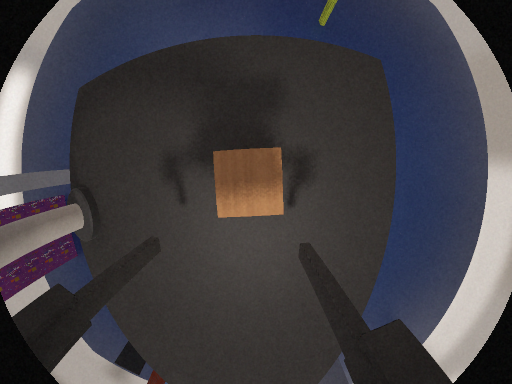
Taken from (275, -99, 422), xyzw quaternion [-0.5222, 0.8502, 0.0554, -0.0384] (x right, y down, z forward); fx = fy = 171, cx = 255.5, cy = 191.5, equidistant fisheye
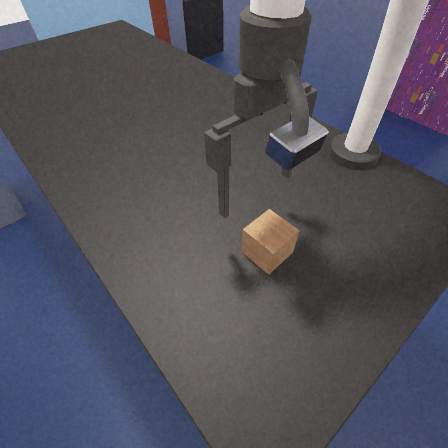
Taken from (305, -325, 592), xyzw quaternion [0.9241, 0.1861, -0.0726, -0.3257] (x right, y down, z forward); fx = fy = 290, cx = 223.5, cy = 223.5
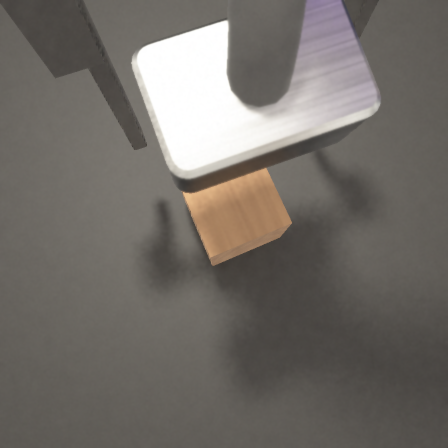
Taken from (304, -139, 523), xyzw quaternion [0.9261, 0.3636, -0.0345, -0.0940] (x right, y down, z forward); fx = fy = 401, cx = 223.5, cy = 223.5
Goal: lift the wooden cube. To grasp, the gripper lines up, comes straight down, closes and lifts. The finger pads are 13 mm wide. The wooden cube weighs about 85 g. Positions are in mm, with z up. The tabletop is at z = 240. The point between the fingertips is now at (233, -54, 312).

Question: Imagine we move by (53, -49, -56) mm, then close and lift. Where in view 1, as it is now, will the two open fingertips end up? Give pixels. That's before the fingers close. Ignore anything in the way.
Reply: (200, 156) and (306, 157)

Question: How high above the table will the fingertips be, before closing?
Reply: 16 mm

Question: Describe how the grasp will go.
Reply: It's held firmly, and lifts cleanly.
